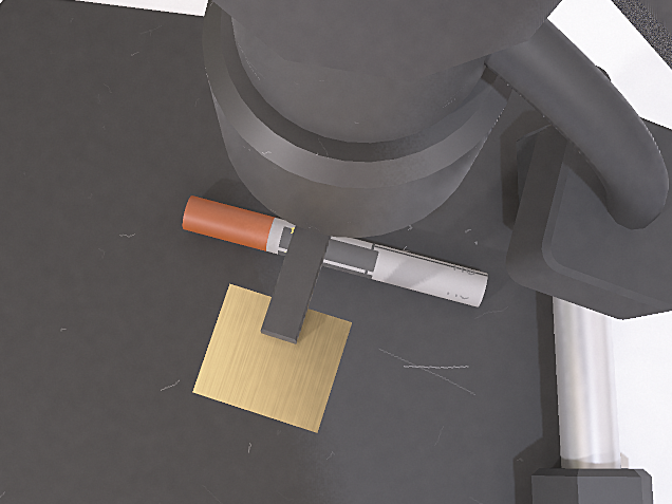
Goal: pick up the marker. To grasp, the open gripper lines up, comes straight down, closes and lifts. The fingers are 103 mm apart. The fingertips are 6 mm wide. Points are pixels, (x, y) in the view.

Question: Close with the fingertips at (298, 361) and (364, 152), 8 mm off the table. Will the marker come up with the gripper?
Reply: Yes
